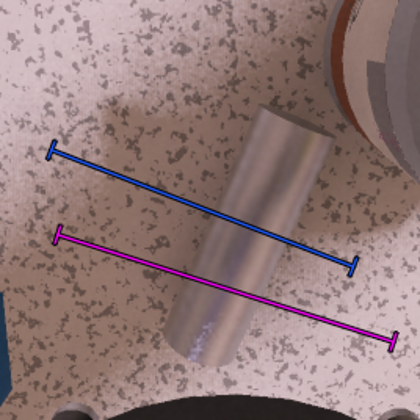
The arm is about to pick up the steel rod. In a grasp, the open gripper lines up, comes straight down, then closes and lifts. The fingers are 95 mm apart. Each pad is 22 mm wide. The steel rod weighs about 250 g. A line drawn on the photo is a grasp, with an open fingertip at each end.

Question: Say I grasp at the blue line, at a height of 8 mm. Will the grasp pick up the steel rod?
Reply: Yes.
